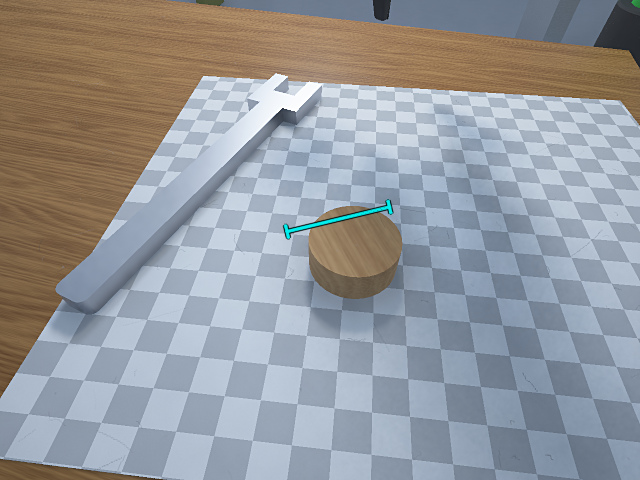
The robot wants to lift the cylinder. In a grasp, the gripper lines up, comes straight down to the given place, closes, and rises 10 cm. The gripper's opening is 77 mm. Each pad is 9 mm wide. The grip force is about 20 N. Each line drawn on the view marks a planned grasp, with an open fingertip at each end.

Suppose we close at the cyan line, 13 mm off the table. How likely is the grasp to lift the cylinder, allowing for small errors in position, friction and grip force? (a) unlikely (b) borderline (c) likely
a
